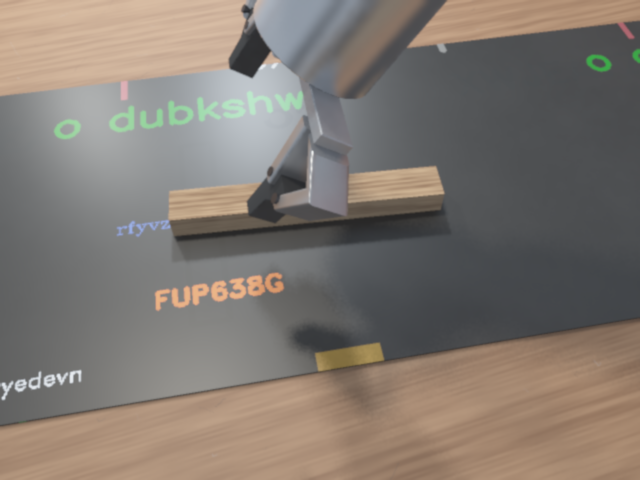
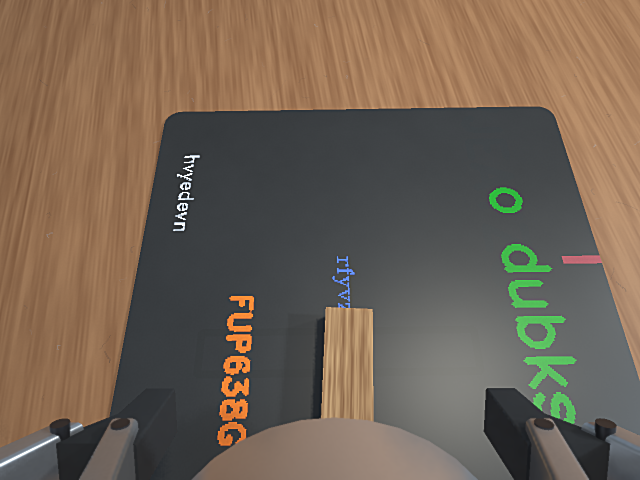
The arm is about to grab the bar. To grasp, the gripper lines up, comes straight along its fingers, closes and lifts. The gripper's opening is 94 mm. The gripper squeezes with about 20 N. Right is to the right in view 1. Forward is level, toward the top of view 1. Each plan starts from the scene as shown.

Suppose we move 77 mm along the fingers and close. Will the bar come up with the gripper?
Yes.

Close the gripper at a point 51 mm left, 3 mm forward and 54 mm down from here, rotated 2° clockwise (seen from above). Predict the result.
The fingers miss it, and close on air.
